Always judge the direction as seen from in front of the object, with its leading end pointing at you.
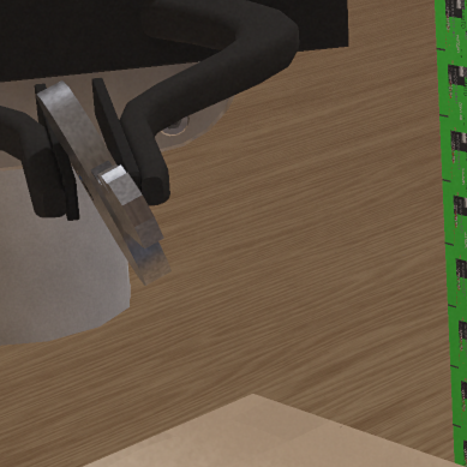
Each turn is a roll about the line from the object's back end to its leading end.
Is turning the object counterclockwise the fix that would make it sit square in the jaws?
no
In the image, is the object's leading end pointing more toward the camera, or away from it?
toward
